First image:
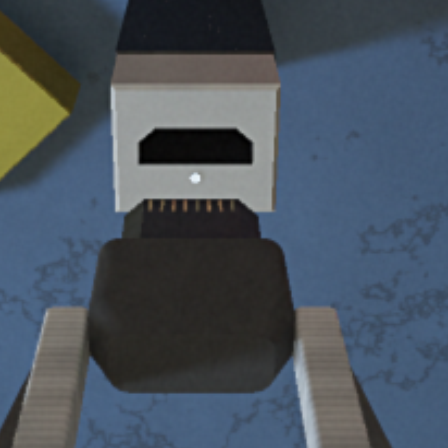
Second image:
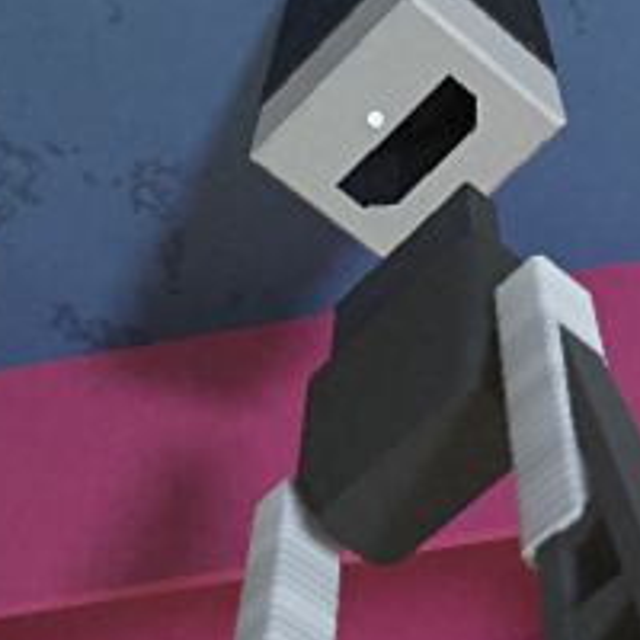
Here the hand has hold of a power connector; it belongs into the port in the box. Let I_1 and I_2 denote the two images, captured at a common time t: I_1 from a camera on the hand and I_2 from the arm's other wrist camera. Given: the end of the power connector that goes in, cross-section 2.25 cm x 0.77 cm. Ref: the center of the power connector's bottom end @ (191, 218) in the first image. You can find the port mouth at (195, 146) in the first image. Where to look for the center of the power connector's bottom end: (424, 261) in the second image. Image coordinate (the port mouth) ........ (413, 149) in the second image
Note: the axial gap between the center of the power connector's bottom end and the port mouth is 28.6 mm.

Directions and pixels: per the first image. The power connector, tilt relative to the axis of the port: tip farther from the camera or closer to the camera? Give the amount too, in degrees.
0 degrees
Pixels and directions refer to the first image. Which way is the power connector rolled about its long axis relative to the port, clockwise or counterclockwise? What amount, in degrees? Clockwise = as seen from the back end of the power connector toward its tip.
0 degrees
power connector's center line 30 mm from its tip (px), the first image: (191, 334)
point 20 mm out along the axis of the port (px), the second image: (413, 224)
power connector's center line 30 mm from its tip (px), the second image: (426, 436)
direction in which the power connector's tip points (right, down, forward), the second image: [0.00, -0.40, 0.92]
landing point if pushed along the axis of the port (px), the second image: (422, 148)
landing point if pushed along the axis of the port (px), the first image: (191, 143)
